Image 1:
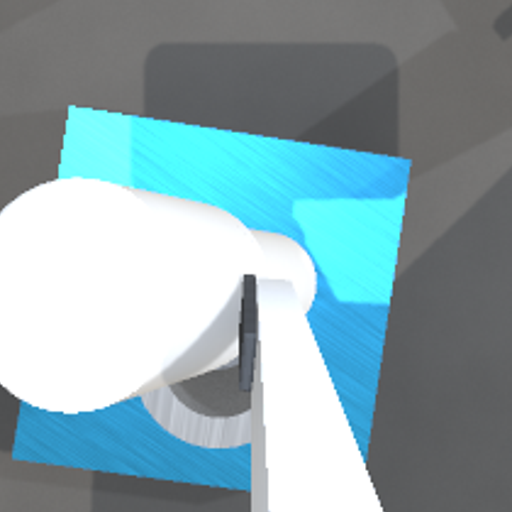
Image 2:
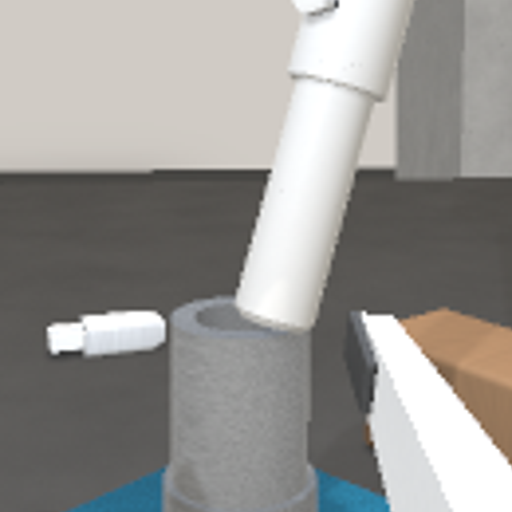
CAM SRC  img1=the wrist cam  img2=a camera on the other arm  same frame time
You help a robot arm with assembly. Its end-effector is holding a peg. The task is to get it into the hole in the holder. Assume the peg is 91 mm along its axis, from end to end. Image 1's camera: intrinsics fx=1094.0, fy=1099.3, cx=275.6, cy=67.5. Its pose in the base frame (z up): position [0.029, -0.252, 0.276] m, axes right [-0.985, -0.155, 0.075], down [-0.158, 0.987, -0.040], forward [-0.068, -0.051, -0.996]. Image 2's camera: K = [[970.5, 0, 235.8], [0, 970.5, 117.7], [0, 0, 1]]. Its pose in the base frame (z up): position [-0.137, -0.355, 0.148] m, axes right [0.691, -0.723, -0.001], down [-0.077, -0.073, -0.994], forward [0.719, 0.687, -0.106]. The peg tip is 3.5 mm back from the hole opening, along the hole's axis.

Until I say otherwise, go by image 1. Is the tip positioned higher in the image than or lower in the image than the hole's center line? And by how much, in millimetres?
Higher, 14 mm

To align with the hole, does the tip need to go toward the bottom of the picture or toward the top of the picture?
Down
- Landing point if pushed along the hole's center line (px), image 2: (271, 338)

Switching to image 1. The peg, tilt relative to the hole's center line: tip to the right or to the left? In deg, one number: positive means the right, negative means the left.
+16
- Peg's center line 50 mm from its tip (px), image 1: (189, 286)
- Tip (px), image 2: (271, 322)
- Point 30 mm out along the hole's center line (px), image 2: (239, 184)
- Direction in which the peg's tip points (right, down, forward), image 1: [0.20, 0.18, 0.96]
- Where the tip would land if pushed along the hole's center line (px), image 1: (268, 279)
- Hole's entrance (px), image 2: (239, 316)
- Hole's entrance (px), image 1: (221, 359)
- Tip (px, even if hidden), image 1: (269, 282)

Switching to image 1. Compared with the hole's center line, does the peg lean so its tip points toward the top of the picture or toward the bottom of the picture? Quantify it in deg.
Down, 8°

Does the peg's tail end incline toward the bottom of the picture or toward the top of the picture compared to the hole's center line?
Up
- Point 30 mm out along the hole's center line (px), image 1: (226, 404)
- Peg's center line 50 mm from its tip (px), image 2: (335, 92)

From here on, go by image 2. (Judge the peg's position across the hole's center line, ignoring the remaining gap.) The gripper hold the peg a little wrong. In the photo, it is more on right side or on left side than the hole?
Right side

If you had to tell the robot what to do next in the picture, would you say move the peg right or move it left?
I'd say move it left.
